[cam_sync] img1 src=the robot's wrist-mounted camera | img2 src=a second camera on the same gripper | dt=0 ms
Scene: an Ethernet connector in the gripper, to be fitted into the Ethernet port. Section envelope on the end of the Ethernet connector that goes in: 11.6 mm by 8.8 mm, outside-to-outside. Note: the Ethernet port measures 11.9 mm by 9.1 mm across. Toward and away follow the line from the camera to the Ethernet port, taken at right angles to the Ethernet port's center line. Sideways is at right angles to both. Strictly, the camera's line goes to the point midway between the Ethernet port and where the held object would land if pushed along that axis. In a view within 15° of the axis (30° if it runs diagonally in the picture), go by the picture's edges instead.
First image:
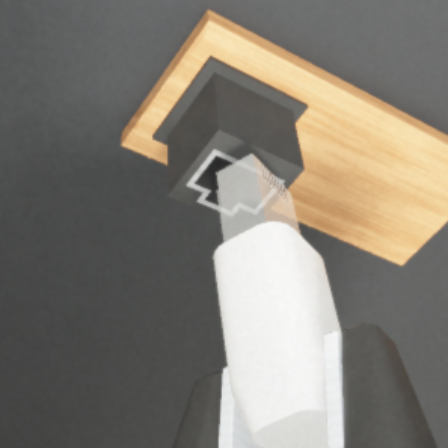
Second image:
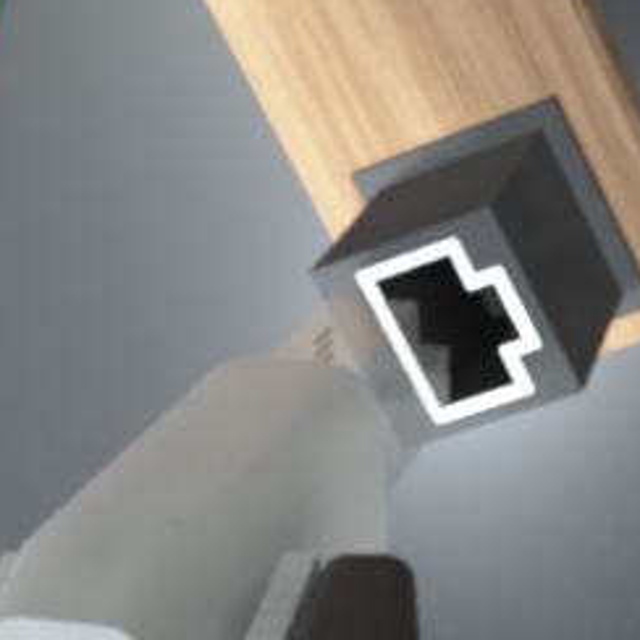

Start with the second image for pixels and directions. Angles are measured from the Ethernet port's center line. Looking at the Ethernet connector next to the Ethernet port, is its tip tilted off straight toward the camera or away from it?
Its tip is tilted off away from the camera.
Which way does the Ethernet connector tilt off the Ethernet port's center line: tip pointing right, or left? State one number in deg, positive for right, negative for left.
3
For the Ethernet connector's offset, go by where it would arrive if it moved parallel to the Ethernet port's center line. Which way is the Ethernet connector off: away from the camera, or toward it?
away
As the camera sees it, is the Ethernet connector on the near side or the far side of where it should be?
the far side
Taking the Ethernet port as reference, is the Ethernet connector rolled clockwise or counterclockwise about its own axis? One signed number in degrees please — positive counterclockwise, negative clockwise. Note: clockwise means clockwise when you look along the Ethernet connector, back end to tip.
-24
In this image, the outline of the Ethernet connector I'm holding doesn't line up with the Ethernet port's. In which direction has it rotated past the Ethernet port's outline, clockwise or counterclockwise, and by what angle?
Clockwise, 24°.
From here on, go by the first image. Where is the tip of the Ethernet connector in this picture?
(254, 182)
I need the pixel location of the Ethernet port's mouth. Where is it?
(235, 183)
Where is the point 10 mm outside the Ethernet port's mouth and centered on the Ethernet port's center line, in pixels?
(240, 226)
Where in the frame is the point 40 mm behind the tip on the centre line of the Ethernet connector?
(300, 420)
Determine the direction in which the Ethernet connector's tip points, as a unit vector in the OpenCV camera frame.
[-0.16, -0.66, 0.74]
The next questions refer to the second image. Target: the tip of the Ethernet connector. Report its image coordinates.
(377, 371)
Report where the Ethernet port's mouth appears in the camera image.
(445, 332)
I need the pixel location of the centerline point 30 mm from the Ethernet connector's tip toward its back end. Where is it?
(188, 594)
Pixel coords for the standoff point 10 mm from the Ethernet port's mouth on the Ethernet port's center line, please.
(402, 401)
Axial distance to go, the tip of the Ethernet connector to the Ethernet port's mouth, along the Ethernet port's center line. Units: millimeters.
3.9 mm
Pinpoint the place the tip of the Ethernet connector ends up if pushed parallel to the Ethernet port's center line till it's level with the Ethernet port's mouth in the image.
(394, 345)
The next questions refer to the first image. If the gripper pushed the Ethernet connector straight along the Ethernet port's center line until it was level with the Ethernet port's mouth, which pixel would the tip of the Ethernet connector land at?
(252, 165)
